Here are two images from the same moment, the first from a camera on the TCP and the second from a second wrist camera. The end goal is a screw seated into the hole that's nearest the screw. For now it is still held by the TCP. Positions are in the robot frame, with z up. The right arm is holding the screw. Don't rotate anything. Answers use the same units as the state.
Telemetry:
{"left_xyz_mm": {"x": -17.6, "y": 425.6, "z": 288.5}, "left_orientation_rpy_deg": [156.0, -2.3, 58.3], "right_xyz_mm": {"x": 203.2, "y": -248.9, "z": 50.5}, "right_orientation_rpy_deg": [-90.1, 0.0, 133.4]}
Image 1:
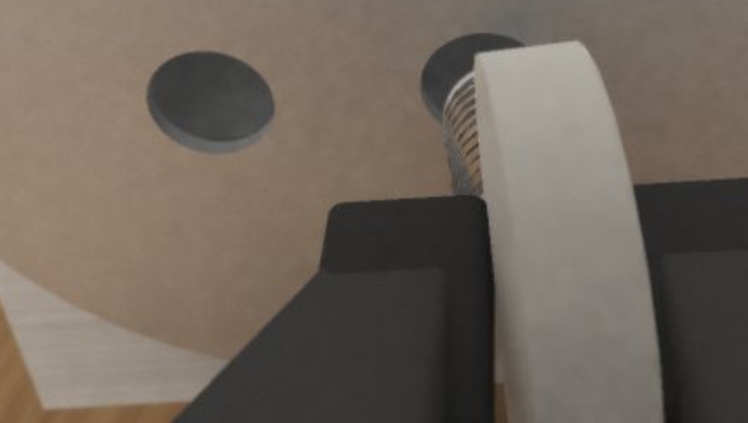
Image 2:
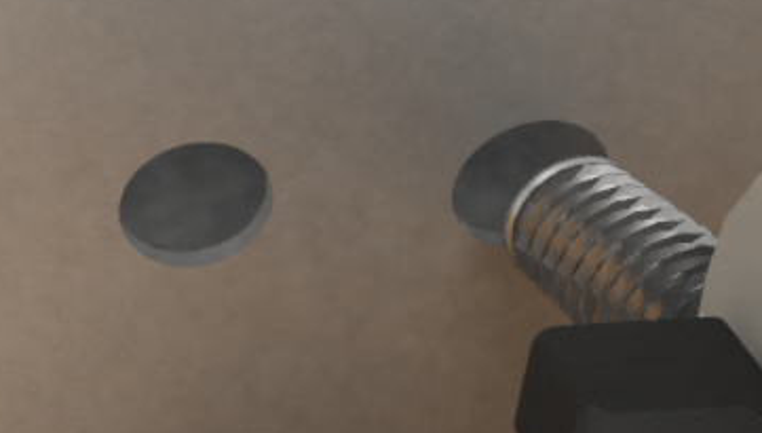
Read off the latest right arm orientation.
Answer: [-90.1, 0.0, 133.4]
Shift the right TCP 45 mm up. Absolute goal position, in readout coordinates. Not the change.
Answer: {"x": 203.2, "y": -248.9, "z": 95.5}
